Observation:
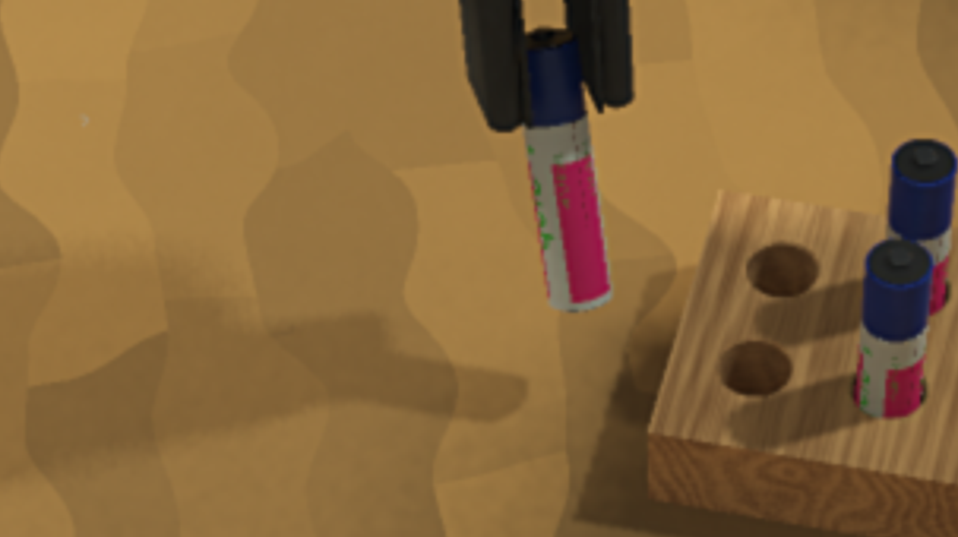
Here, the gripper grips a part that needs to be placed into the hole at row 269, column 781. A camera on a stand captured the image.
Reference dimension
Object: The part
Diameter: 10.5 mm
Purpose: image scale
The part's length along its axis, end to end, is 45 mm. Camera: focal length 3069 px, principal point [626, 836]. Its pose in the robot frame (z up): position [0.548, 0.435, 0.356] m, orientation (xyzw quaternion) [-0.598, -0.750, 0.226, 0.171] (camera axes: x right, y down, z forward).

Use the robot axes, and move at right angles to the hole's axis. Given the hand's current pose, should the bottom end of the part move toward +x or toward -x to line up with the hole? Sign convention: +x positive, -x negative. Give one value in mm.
-15.8
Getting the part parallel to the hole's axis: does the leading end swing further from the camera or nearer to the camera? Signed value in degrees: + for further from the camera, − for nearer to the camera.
24
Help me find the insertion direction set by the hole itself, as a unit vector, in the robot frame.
[0.00, 0.00, -1.00]
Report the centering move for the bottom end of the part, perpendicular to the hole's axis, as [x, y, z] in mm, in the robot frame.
[-15.8, 30.3, 0.0]
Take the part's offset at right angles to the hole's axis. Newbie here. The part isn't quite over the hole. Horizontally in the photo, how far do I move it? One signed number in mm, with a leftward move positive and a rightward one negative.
-33.0 mm
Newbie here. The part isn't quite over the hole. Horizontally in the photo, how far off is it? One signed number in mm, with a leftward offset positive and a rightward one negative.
+33.0 mm
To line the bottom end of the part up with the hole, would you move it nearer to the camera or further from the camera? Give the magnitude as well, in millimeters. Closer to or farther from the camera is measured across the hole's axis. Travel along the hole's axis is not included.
8.8 mm further
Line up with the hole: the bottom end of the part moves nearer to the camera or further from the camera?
Further
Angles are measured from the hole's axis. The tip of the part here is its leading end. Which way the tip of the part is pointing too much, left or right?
It points too much to the right.
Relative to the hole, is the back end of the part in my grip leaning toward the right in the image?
No
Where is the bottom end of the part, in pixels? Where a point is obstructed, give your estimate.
[580, 300]
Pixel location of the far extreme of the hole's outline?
[781, 242]
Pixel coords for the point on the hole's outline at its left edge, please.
[745, 269]
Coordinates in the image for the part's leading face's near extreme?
[578, 312]
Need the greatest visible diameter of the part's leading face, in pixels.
62
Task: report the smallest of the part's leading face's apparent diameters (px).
24
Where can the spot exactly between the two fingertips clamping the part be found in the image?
[550, 87]
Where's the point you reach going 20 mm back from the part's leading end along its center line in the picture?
[564, 184]
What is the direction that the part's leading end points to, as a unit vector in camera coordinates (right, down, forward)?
[0.13, 0.84, 0.54]
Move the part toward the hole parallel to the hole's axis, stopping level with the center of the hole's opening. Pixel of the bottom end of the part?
[581, 309]
